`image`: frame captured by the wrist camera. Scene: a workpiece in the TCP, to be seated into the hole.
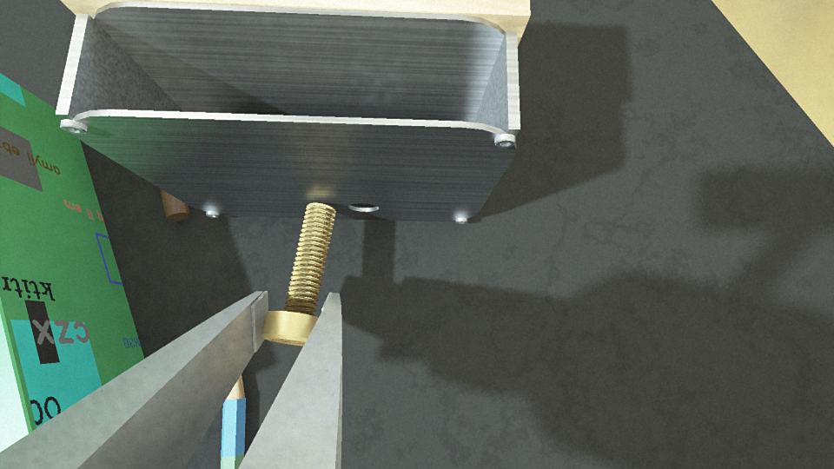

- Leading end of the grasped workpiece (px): (321, 208)
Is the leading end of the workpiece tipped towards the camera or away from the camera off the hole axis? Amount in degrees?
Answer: 6.6° away
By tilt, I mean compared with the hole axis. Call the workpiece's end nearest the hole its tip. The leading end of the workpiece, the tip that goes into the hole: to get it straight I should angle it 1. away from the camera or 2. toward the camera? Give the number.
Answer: 2
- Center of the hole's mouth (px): (363, 207)
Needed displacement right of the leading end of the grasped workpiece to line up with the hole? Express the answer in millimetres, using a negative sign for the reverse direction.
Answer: +16.7
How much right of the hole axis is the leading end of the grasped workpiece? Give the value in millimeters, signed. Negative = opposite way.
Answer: -16.7
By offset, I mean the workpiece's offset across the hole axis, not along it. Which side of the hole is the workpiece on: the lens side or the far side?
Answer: the lens side
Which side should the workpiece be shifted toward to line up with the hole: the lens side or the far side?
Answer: the far side
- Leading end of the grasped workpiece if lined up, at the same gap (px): (363, 212)
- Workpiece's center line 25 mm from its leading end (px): (308, 268)
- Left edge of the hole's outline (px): (348, 206)
